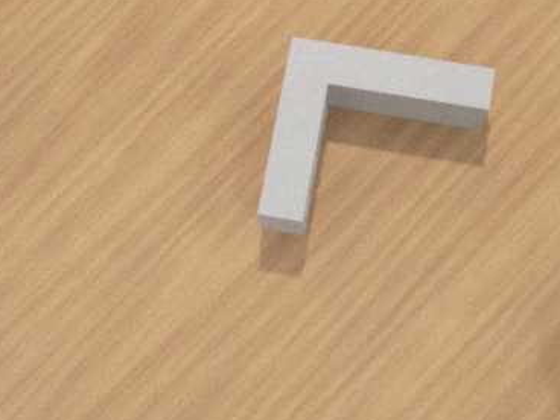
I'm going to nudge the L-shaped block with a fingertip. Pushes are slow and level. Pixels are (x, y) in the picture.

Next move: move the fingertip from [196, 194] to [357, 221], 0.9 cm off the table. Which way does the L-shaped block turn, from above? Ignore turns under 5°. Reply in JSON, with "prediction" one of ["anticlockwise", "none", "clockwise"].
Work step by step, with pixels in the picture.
In the picture, it goes mostly right.
The center of mass is at [349, 114].
The push's line passes below the center of mass.
Pushing right, below the center of mass, turns it counterclockwise.
Answer: {"prediction": "anticlockwise"}
